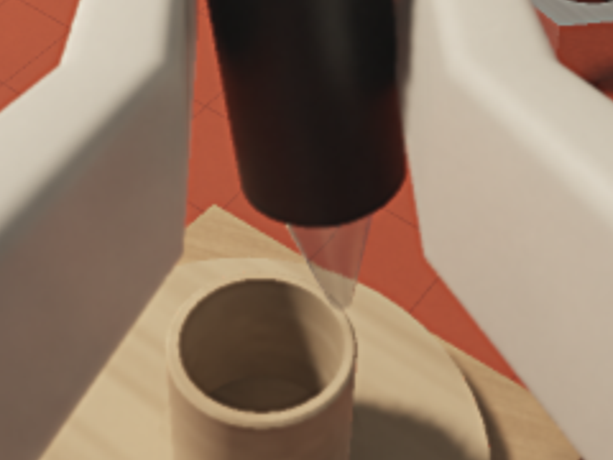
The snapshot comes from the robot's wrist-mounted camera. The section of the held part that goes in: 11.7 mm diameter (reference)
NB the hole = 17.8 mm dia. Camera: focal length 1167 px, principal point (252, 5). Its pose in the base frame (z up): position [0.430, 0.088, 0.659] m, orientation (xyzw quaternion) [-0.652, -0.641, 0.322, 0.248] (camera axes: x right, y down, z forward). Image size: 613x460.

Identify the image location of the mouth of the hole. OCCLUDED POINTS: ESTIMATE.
(261, 342)
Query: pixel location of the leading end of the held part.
(340, 301)
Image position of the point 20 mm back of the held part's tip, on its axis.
(321, 158)
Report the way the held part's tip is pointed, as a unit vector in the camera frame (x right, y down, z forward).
[0.13, 0.84, 0.52]
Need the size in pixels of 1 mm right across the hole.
9.3
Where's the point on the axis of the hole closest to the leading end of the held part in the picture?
(261, 323)
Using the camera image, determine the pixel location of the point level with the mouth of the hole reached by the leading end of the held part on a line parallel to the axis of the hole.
(339, 320)
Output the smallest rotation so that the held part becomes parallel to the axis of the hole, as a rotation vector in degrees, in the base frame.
[-8, 3, -1]
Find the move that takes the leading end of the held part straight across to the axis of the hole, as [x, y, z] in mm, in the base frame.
[3.1, -8.4, 1.2]
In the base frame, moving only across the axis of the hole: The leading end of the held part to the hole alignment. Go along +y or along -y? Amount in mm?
8.4 mm -y
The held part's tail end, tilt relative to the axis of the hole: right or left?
left
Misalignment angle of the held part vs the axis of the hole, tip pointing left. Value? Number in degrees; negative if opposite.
-8
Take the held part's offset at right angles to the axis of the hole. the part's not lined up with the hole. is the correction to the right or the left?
to the left
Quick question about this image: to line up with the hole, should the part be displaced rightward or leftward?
It should be displaced leftward.
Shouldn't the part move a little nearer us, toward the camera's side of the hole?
Yes
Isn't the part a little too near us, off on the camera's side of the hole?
No
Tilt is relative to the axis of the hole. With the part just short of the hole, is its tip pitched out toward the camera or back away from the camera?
Out toward the camera
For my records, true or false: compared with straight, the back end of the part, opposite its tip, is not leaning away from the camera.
False
